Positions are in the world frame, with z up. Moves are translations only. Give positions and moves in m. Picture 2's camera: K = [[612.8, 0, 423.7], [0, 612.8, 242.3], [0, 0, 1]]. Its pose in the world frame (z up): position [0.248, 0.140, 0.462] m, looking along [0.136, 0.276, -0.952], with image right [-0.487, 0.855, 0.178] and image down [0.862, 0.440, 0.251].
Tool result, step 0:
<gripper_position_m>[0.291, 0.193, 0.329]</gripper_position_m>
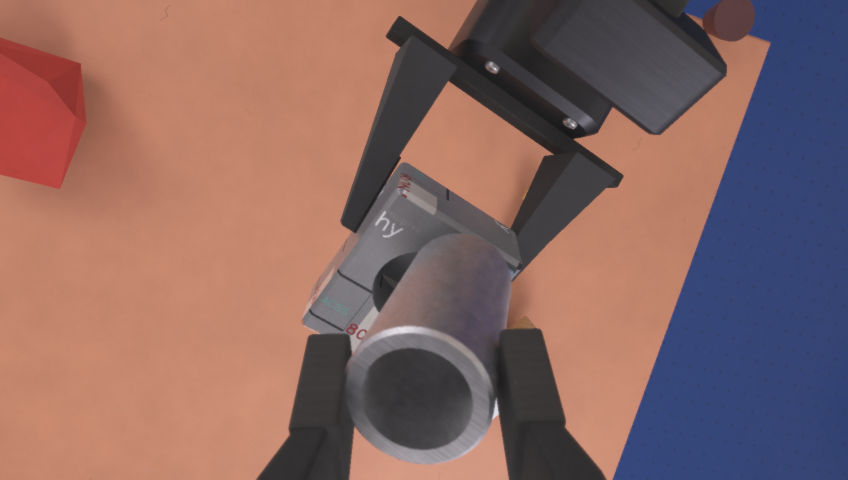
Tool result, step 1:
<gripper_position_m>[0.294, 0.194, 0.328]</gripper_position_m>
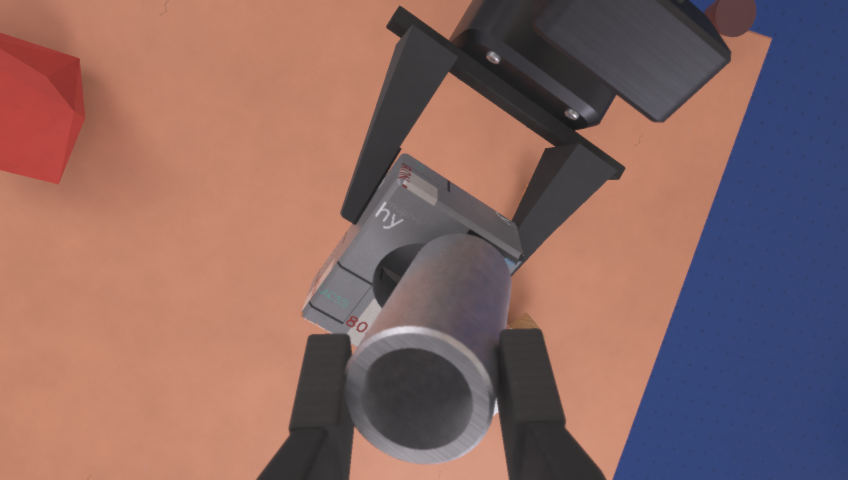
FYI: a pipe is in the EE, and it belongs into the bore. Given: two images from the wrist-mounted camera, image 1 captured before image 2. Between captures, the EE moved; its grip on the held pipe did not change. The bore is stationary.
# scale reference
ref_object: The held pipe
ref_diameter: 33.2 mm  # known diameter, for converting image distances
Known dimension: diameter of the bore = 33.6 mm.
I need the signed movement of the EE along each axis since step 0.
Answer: [0.003, 0.001, -0.001]
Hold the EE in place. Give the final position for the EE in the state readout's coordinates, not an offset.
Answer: [0.294, 0.194, 0.328]
